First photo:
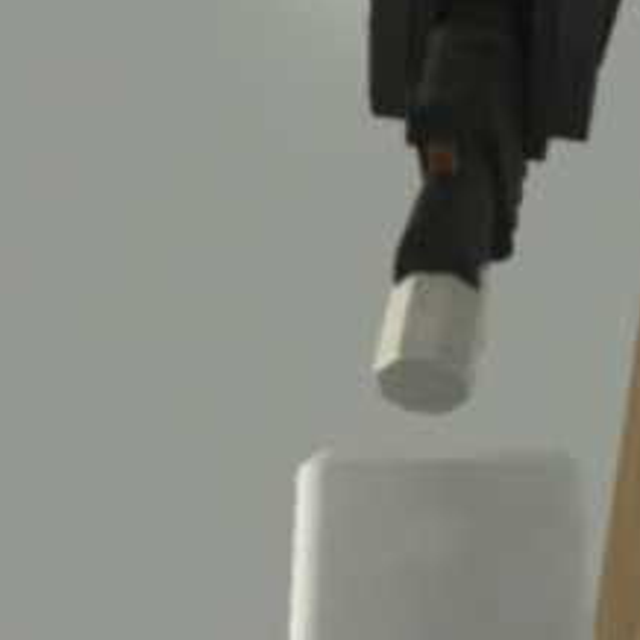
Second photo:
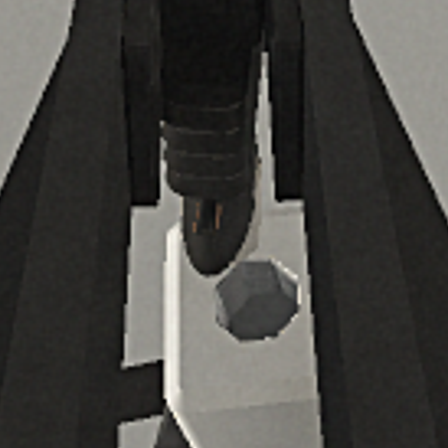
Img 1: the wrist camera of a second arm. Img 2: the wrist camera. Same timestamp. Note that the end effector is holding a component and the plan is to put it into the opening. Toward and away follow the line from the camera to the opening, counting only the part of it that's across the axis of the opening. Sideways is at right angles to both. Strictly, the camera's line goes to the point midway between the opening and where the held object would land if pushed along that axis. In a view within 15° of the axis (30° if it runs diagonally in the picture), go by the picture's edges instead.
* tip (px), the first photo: [421, 386]
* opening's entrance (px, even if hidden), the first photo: [441, 506]
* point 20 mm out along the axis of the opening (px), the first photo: [442, 307]
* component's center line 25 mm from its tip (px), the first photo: [465, 180]
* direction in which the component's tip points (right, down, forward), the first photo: [-0.16, 0.76, -0.63]
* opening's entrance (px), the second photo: [256, 299]
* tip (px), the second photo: [222, 234]
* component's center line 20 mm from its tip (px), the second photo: [218, 127]
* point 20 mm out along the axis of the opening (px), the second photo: [227, 221]
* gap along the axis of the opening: 13.0 mm
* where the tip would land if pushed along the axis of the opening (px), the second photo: [241, 283]
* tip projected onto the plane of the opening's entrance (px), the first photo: [420, 518]
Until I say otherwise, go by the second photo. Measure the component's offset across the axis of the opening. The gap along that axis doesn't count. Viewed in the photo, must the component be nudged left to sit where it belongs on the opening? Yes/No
No
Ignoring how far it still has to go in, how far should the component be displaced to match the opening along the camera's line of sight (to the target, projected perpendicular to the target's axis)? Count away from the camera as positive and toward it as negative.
-2.6 mm
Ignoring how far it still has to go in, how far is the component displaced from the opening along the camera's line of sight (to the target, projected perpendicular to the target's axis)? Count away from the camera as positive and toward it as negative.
+2.6 mm
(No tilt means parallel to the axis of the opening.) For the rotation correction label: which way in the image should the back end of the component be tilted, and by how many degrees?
Left, 10°
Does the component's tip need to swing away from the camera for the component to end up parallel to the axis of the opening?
yes
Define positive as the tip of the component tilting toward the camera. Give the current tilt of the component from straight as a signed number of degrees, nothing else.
2
